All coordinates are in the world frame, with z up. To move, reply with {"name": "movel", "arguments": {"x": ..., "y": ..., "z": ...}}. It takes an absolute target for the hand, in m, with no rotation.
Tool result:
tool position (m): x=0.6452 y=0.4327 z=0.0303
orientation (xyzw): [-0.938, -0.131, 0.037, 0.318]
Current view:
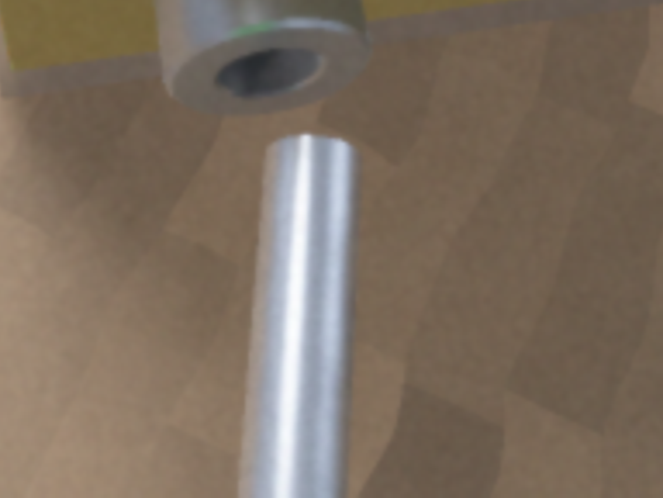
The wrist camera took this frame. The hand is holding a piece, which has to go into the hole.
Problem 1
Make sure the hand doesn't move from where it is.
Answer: {"name": "movel", "arguments": {"x": 0.6452, "y": 0.4327, "z": 0.0303}}
